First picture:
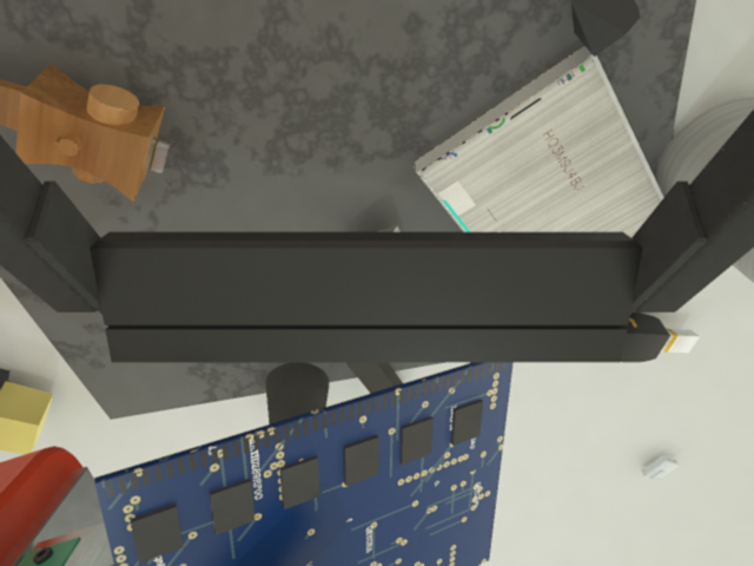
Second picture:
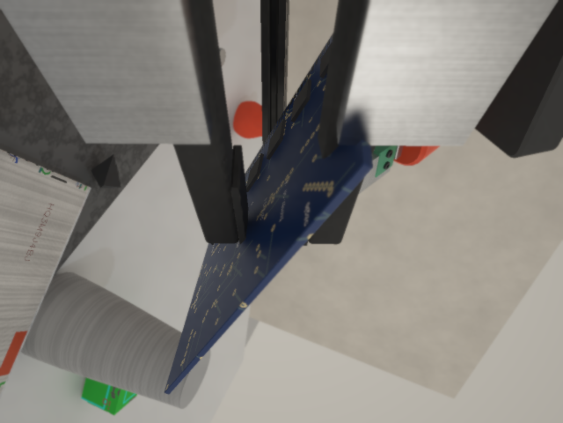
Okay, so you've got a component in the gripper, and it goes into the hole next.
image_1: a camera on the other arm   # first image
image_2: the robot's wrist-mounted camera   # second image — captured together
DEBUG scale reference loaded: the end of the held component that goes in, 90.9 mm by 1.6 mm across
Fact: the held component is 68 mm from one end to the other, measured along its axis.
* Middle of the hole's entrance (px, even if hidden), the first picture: (366, 353)
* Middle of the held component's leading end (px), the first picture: (338, 405)
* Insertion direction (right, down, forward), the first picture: [0.00, -0.93, -0.37]
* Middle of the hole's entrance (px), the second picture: (272, 131)
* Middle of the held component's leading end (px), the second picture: (270, 136)
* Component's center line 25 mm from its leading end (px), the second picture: (260, 185)
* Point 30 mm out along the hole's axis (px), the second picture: (264, 185)
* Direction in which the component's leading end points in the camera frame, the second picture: [0.11, -0.67, 0.74]
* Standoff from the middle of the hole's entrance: 11.8 mm
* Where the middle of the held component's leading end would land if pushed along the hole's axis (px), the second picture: (273, 117)
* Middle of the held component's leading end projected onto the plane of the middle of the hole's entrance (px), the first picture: (337, 353)
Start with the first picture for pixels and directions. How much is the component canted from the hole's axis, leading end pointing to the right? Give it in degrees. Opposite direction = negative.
0
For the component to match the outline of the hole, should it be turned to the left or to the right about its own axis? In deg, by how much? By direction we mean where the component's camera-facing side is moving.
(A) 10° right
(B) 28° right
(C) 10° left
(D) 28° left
D
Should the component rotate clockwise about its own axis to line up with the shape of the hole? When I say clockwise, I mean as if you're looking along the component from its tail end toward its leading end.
No
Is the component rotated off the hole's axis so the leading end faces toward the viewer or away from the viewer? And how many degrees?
Toward, 1°
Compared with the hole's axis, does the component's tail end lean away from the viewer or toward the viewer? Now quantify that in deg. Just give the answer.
Away, 1°
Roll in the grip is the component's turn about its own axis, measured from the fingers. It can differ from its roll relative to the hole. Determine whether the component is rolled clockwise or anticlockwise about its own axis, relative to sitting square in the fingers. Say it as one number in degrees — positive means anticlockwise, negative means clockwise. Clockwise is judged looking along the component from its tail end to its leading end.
-28
